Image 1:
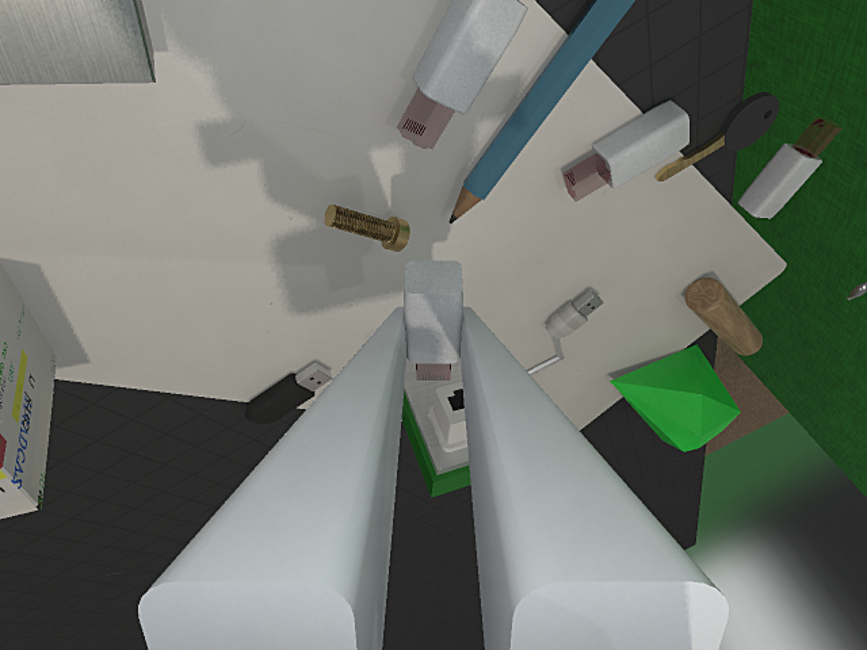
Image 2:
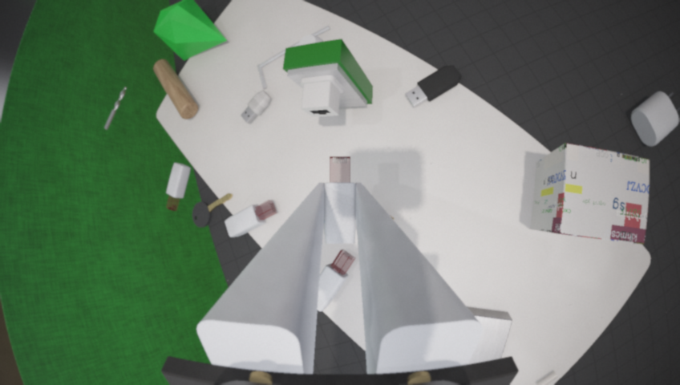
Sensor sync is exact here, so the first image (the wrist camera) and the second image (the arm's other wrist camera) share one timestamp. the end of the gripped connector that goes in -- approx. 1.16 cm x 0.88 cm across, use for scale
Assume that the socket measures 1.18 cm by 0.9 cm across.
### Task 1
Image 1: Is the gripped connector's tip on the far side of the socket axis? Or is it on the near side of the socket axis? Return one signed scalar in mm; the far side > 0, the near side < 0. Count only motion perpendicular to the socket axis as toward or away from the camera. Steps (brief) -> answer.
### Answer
Image 1: tip at (433, 373), socket at (463, 400)
Image 2: tip at (340, 157), socket at (320, 111)
Let g be the gap along the axis, d the offset away from image 1's camera, and s the offset to the right in image 1
s ≈ -12.7 mm
In image 1 it looks 7.2 mm out along the axis: 0.55 g + 0.83 d + 0.04 s = 7.2
In image 2 it looks 24.9 mm out along the axis: 0.95 g + 0.31 d - 0.02 s = 24.9
Solving: g = 29.2 mm, d = -10.1 mm
Answer: -10.1

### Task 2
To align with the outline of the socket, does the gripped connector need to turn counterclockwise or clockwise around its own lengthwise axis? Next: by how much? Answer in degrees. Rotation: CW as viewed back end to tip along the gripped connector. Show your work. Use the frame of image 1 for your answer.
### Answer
Across its tip, its midline runs from (416, 373) to (450, 373)
Matched to the socket, that would run from (417, 377) to (448, 368)
So it's rolled about 20° clockwise
Answer: Counterclockwise, 20°

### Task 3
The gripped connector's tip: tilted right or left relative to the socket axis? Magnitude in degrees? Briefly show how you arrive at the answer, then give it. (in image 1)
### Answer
Tip at (433, 373)
30 mm back along its center line: (433, 317)
If it were straight, that would be at (439, 315)
The difference has a component of 5.6 px left
At about 3.26 px/mm, that's 5.6 / 3.26 = 1.7 mm
Its back end leans asin(1.7 / 30) = 3° that way, so its tip points right
Answer: Right, 3°

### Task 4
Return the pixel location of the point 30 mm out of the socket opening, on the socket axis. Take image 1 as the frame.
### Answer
(472, 354)

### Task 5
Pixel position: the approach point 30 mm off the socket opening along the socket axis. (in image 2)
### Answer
(316, 159)

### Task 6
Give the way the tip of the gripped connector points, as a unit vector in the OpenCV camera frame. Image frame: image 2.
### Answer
[0.00, -1.00, 0.08]

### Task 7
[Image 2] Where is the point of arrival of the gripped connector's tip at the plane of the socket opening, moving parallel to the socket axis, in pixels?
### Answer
(343, 108)

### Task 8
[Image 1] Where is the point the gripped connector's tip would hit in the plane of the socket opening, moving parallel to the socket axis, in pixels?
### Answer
(428, 416)
